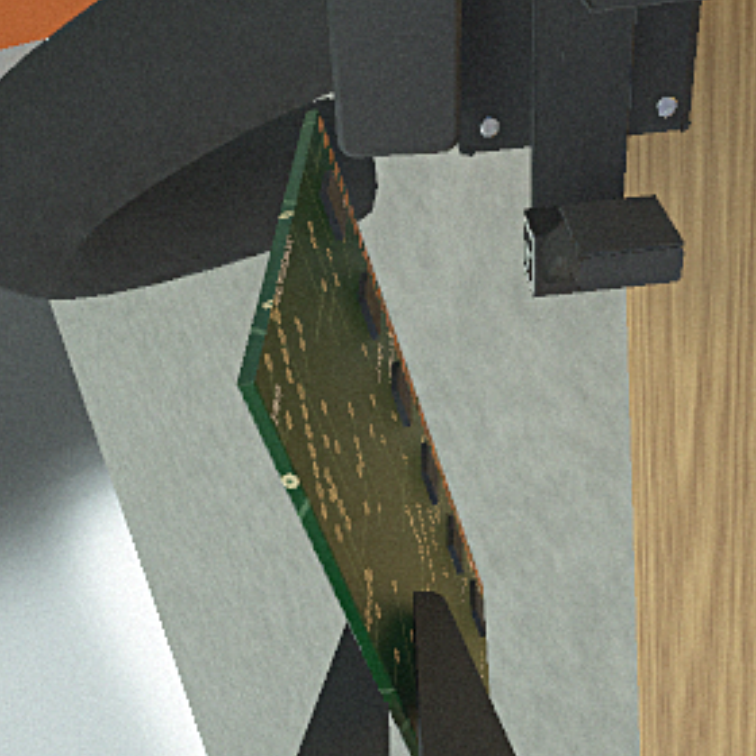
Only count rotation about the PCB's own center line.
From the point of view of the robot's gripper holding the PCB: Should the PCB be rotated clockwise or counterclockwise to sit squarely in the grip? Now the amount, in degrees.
18° clockwise
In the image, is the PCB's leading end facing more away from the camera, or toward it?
Away
